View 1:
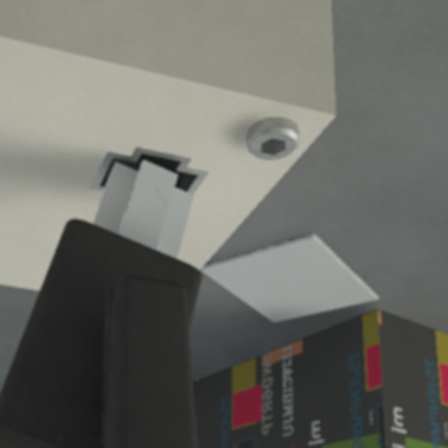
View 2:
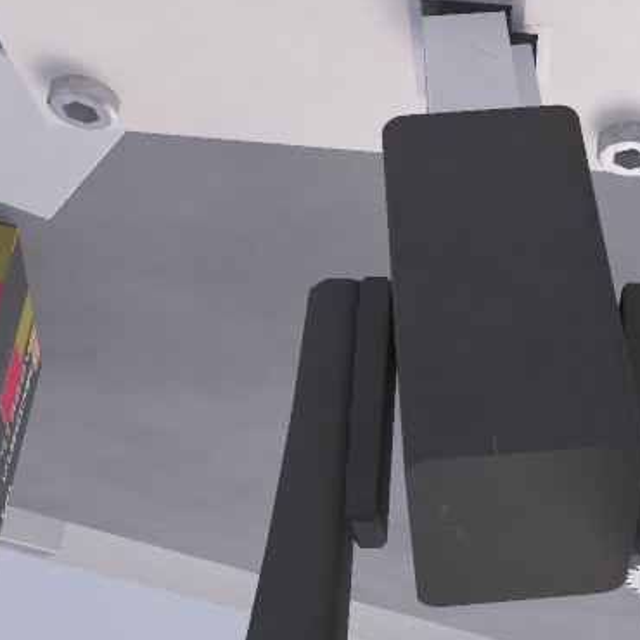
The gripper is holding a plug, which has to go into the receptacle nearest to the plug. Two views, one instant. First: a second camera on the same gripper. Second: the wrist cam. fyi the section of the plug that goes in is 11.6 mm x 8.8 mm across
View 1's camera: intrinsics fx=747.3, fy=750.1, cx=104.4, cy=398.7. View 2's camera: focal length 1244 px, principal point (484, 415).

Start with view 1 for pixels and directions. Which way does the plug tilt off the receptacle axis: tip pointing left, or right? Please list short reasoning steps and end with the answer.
Tip at (147, 194)
30 mm back along its center line: (92, 367)
If it were straight, that would be at (138, 400)
The difference has a component of 45.9 px left
At about 8.09 px/mm, that's 45.9 / 8.09 = 5.7 mm
Its tail end leans asin(5.7 / 30) = 11° that way, so its tip points right
Answer: right
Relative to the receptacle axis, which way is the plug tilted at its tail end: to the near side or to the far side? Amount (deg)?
15 deg to the near side
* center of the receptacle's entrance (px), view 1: (148, 180)
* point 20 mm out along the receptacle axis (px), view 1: (142, 312)
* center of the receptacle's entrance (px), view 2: (467, 49)
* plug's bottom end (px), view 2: (464, 70)
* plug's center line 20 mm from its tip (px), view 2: (487, 244)
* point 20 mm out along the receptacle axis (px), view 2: (440, 259)
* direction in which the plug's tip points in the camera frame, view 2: [-0.09, -0.81, 0.58]
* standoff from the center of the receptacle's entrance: 2.2 mm
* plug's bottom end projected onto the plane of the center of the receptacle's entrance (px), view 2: (467, 49)
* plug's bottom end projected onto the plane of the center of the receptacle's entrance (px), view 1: (147, 180)
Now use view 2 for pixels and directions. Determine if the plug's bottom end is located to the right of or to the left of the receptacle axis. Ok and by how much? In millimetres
0.0 mm
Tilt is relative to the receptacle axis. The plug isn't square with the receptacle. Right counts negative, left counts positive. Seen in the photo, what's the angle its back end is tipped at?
-10°
